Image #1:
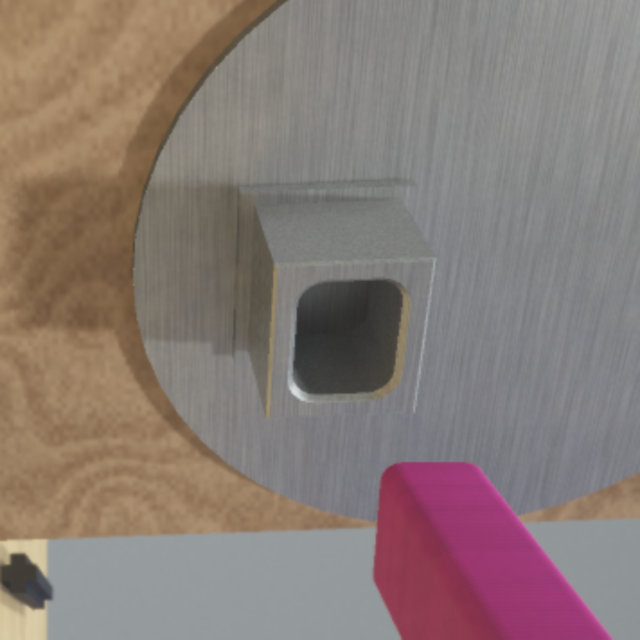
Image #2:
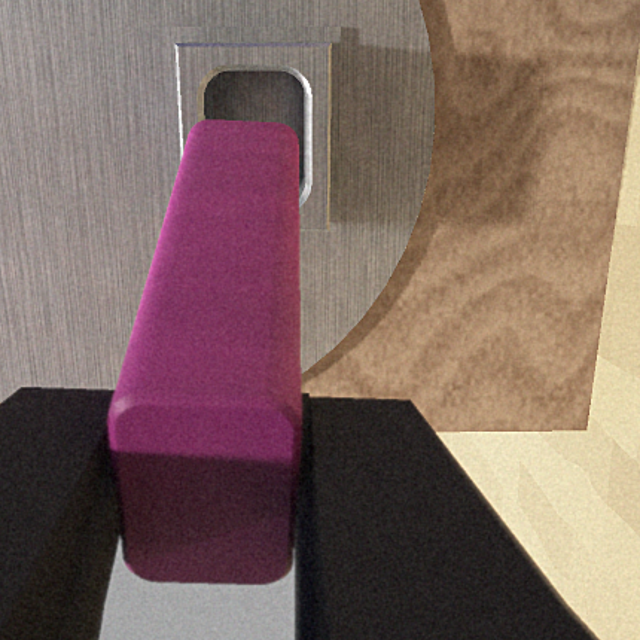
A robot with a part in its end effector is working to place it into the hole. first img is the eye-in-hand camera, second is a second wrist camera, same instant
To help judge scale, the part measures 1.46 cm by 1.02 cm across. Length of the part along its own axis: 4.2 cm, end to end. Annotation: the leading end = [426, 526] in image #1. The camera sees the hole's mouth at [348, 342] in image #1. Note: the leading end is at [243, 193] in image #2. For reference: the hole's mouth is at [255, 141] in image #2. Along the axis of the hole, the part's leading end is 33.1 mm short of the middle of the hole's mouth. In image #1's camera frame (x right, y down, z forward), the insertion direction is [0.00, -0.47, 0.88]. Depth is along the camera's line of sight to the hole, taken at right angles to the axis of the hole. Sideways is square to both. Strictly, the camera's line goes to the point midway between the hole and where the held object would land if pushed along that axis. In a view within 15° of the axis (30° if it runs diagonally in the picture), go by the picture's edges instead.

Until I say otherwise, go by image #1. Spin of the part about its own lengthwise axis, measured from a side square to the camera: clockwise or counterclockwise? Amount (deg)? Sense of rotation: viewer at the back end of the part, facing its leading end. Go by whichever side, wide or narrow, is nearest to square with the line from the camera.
32 degrees clockwise
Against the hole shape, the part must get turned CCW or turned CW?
CCW
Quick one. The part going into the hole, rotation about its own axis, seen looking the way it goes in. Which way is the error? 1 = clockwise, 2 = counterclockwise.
1
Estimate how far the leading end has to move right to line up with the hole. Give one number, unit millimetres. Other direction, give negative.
-0.4
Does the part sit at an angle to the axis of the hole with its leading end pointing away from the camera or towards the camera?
Away
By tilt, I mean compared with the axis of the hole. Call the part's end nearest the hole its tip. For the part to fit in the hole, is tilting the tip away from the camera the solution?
No
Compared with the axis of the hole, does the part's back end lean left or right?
Right
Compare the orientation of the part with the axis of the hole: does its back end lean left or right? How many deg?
6 degrees right
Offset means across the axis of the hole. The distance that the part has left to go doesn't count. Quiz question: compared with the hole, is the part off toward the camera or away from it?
Toward it
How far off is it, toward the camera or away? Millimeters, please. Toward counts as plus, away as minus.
+0.9 mm
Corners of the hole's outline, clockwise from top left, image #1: [299, 286], [407, 282], [393, 395], [292, 399]
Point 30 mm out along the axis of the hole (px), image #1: [416, 511]
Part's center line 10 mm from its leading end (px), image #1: [461, 584]
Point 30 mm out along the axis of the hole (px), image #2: [244, 178]
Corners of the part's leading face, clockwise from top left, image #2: [192, 121], [294, 126], [289, 258], [196, 255]
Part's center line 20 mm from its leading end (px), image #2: [230, 301]
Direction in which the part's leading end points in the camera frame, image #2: [-0.01, -0.58, 0.81]
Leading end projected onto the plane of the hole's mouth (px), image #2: [255, 149]
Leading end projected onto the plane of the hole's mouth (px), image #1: [348, 336]
